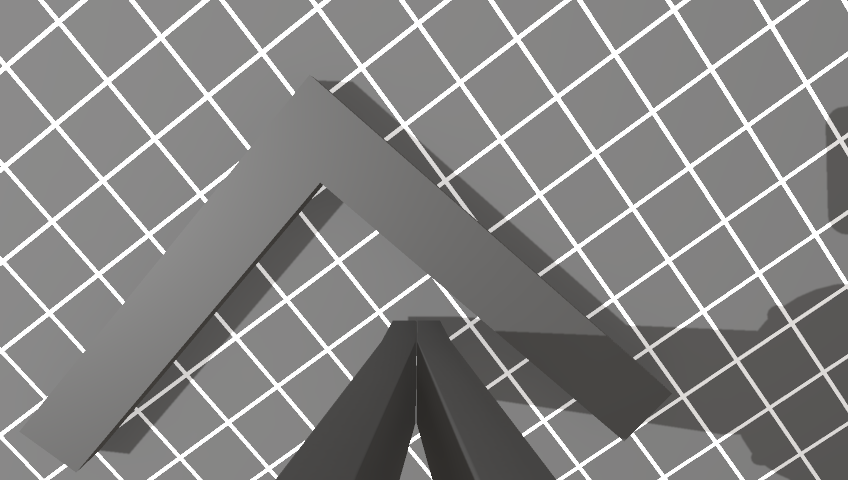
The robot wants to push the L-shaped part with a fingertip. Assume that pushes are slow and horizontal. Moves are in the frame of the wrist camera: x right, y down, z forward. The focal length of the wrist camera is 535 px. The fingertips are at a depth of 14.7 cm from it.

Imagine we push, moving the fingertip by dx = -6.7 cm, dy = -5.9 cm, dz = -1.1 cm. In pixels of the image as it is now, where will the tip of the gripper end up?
[151, 135]

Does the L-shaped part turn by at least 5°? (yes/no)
no
